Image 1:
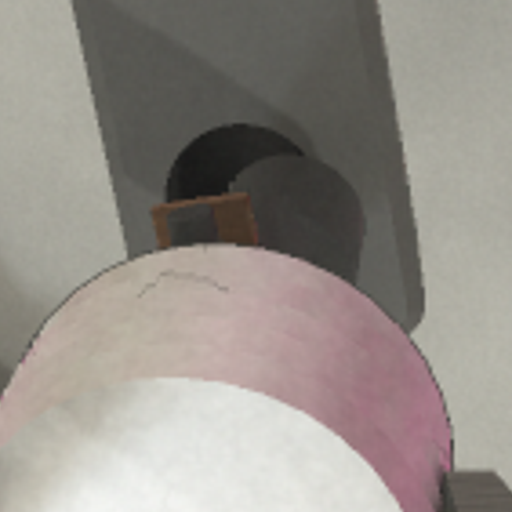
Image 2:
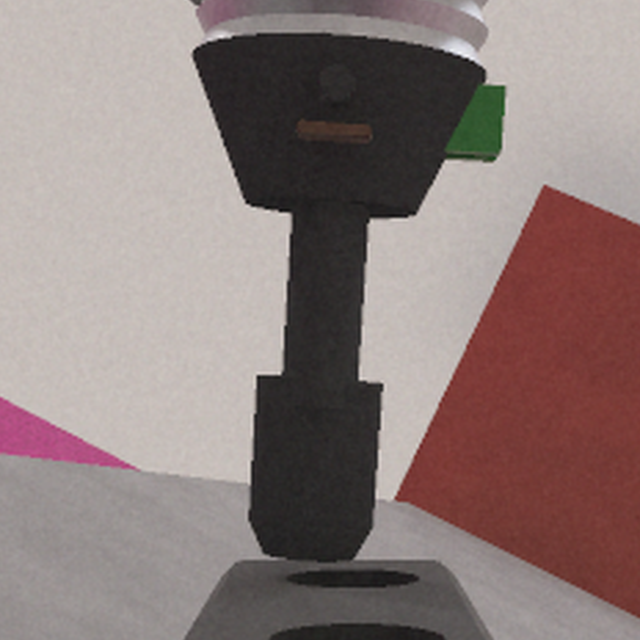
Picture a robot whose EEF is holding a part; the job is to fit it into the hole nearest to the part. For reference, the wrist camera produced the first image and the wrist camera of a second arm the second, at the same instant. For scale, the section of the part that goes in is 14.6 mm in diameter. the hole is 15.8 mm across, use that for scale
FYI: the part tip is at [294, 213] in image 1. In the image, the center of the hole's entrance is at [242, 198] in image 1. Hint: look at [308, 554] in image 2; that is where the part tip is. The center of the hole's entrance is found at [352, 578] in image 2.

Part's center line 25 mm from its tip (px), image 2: [322, 339]
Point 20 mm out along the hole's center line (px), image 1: [231, 267]
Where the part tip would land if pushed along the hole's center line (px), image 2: [308, 576]
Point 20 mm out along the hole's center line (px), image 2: [353, 405]

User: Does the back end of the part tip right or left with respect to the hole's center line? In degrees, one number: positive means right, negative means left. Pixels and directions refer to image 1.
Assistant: -4
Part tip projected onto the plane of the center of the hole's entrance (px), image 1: [294, 205]
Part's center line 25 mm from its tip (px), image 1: [268, 304]
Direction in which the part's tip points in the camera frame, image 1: [0.15, -0.32, 0.94]
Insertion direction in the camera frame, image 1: [0.08, -0.32, 0.94]
